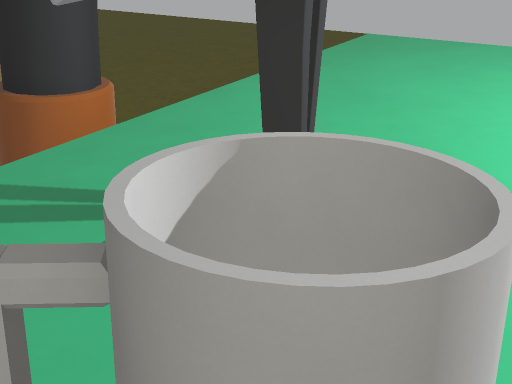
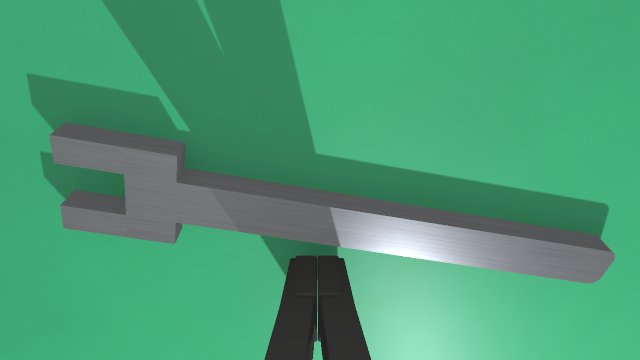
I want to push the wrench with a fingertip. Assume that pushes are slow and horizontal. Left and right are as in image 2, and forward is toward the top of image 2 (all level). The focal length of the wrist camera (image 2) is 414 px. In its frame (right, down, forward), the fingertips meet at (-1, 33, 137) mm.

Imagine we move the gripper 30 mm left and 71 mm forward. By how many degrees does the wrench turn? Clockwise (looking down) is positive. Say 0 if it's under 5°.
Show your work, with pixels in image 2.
The push goes from (317, 279) to (191, 64).
In image 2, it goes mostly up.
The center of mass is at (327, 218).
The push's line passes left of the center of mass.
Pushing up, left of the center of mass, turns it clockwise.
Answer: 22
